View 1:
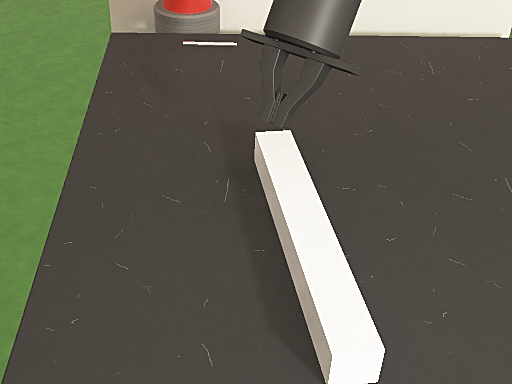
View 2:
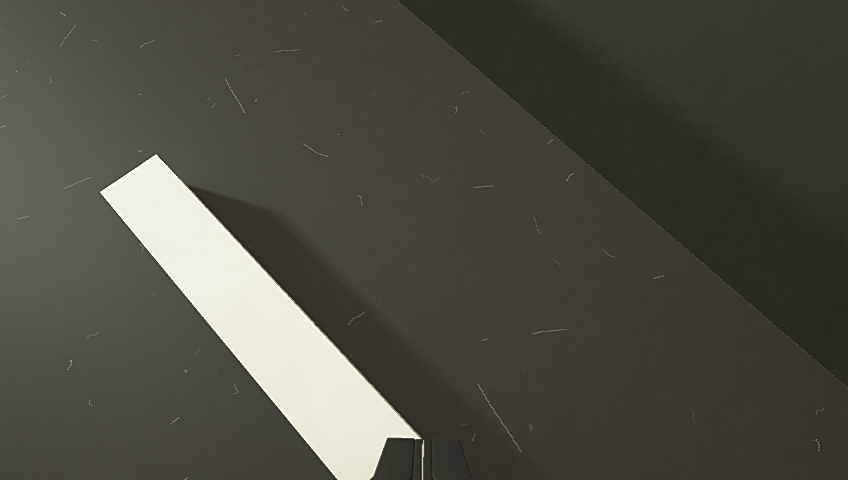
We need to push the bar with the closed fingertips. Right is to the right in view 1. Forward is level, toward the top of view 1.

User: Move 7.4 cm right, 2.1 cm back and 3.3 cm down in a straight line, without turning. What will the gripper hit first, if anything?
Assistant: Nothing
